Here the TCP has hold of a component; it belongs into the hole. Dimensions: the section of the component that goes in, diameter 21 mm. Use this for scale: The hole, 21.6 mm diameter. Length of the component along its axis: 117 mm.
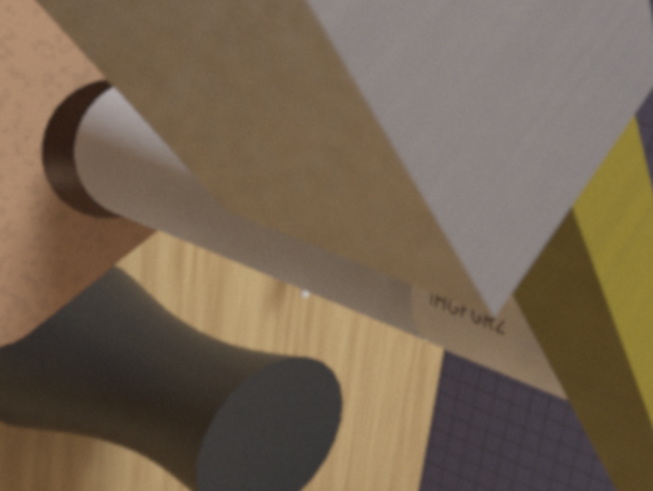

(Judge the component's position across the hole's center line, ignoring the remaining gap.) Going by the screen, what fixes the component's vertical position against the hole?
Bring it lower
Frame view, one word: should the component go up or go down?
down
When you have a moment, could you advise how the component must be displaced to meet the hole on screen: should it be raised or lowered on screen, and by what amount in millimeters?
Lowered, 1.7 mm
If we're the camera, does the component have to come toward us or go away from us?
toward us
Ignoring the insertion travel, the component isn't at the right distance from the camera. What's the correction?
Bring it closer to the camera.
